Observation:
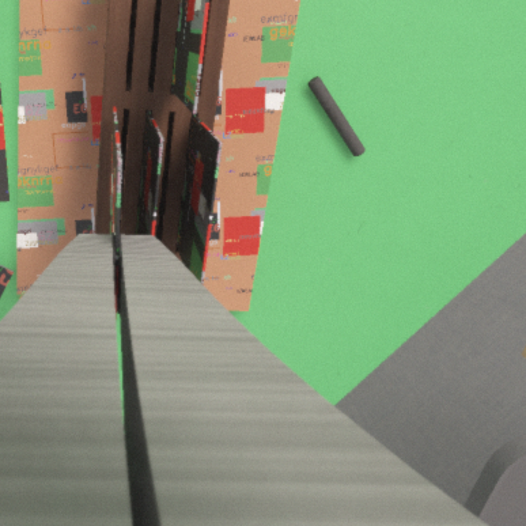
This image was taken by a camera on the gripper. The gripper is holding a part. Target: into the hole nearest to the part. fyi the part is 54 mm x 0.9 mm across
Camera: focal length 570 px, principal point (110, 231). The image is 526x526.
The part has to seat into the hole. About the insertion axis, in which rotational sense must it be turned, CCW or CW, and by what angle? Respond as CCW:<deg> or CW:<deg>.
CW:2
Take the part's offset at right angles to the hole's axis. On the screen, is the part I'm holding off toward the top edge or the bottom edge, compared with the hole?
top
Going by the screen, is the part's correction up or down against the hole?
The correction is down on the screen.
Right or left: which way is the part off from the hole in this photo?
It's off to the left.
